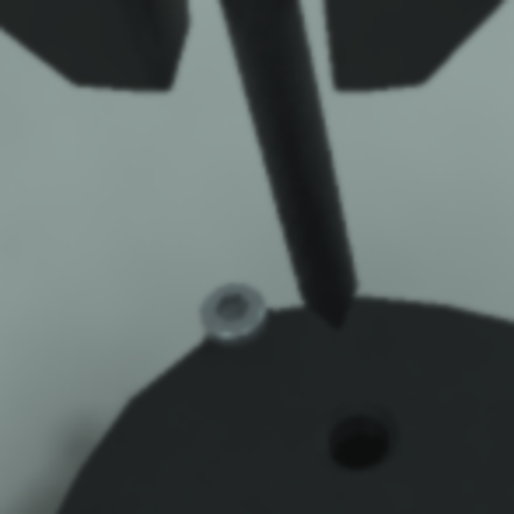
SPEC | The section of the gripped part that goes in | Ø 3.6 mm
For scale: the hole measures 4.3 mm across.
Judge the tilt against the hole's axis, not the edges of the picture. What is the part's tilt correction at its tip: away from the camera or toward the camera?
The tip needs 6° toward the camera.
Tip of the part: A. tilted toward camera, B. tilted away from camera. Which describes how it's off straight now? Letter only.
B
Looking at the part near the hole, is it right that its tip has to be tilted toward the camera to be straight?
Yes
